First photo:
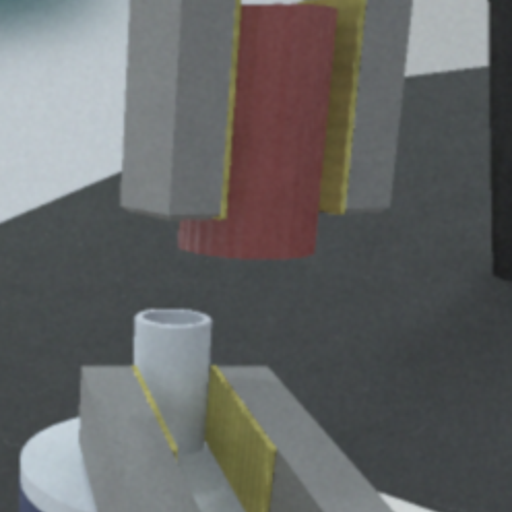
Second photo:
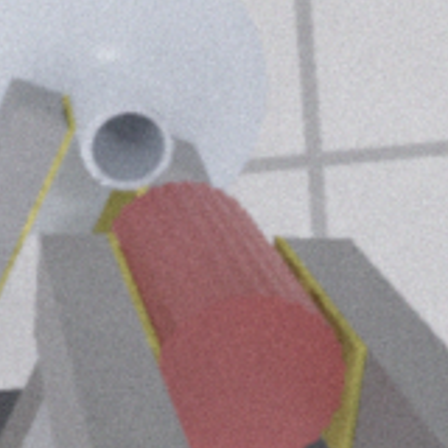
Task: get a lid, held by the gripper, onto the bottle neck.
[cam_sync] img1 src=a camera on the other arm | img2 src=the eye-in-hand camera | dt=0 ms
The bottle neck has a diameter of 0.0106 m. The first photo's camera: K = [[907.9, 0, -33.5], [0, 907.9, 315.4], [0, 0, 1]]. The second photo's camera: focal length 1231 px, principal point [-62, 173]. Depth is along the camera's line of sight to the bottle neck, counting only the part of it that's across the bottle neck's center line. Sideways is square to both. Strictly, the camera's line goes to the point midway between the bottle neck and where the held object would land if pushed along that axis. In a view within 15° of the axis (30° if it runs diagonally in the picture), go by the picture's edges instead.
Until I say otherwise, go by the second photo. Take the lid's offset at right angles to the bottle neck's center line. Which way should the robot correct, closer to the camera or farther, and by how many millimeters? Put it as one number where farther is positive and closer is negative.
-10 mm

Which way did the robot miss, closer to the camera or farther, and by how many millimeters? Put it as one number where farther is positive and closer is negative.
+10 mm
